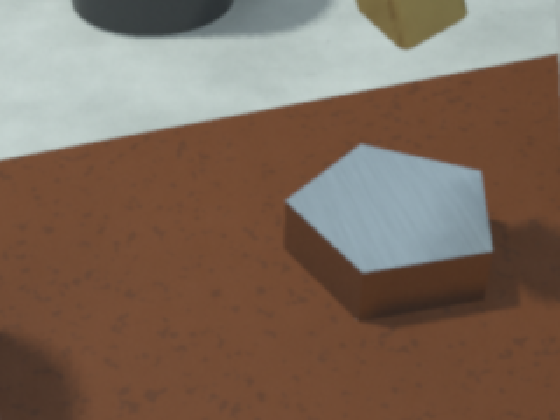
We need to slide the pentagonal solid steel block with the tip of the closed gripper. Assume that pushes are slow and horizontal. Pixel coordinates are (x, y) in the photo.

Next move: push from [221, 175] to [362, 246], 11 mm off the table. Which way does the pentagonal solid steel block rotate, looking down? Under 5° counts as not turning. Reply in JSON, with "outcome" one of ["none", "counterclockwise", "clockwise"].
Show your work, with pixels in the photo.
In the photo, it goes mostly right.
The center of mass is at [393, 230].
The push's line passes below the center of mass.
Pushing right, below the center of mass, turns it counterclockwise.
Answer: {"outcome": "counterclockwise"}
